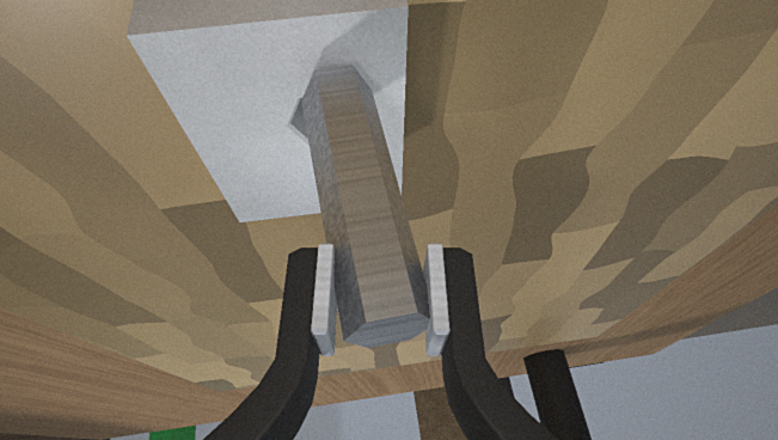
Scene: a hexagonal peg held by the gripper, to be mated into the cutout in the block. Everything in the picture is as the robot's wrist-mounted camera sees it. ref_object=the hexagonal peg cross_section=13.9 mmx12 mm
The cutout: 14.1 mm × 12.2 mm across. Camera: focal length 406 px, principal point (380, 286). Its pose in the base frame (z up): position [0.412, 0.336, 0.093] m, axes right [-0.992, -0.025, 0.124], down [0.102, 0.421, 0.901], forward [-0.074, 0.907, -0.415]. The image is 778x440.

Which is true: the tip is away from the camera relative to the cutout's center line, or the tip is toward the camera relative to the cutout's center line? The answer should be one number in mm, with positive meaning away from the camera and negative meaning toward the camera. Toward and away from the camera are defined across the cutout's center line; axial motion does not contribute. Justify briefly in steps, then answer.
Tip at (336, 95), cutout at (322, 122)
Gap along the axis ≈ 3.3 mm
Pushed straight in, it lands at (335, 83)
Its miss has a component of 37.8 px toward the camera
Scale that way ≈ 4.02 px/mm
Offset = 37.8 / 4.02 = 9.4 mm
Answer: -9.4
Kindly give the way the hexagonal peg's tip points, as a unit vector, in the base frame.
[0.08, 0.00, -1.00]
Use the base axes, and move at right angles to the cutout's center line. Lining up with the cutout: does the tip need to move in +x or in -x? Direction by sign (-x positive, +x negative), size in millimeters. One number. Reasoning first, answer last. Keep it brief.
Move right ≈ -3.4 mm, along [-1.00, 0.01, 0.00]
Move away from the camera ≈ 9.4 mm, along [0.01, 1.00, 0.00]
x: -3.4 × -1.0 + 9.4 × 0.01 = 3.5 mm
Answer: -3.5
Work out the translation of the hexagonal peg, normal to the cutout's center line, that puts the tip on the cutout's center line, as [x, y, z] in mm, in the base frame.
[3.5, 9.4, 0.0]
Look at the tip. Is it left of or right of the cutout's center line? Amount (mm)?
Right, 3.4 mm
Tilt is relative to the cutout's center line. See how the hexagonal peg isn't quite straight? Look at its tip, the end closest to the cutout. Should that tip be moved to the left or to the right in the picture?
Right
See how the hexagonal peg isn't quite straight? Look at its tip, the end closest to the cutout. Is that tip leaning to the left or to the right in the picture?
Left
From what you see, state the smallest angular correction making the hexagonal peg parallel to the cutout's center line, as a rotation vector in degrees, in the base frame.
[0, 5, 0]
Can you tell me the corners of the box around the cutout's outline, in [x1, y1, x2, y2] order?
[291, 97, 353, 144]
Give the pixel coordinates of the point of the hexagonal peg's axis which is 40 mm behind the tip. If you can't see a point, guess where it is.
(378, 276)
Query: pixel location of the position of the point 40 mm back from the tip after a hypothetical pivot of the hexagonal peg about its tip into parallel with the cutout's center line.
(357, 279)
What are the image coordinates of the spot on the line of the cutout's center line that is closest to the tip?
(323, 133)
